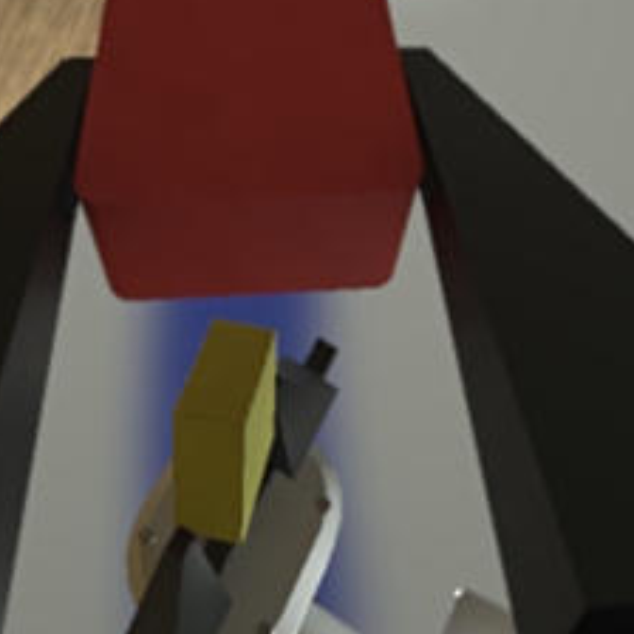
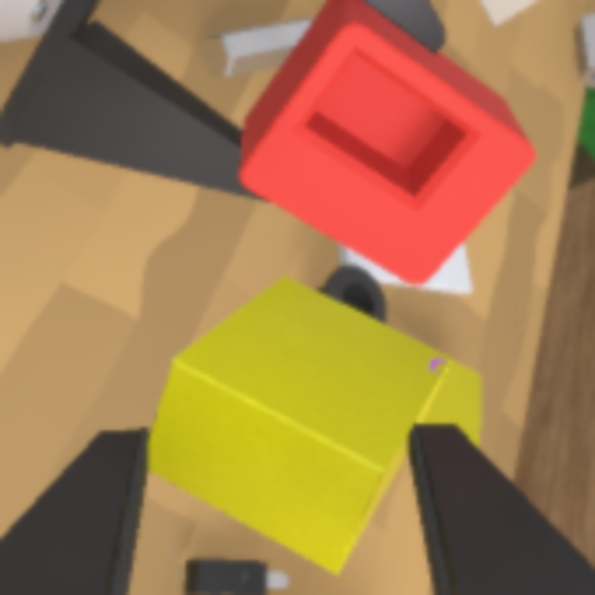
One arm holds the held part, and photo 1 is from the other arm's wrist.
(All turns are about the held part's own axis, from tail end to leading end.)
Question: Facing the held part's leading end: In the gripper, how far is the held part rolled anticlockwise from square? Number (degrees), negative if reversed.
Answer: 20

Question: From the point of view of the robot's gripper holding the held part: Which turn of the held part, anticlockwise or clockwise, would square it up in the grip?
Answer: anticlockwise

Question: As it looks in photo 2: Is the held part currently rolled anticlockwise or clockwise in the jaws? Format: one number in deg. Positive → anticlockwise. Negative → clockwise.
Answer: -20
